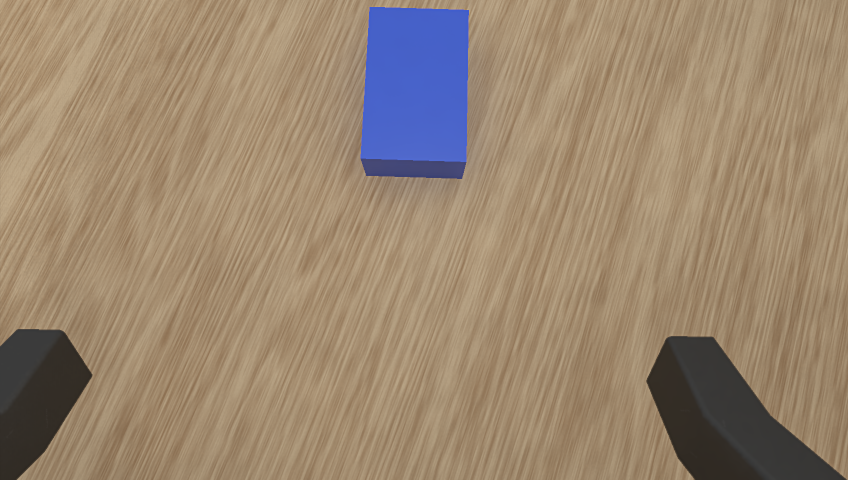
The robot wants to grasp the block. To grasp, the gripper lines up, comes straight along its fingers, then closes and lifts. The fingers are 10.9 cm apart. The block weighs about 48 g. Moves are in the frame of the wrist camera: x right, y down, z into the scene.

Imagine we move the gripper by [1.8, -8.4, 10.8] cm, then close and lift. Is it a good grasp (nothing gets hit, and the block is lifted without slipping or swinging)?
Yes.

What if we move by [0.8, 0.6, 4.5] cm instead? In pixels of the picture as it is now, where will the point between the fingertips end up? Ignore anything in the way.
[414, 342]

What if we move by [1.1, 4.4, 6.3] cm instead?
[425, 451]
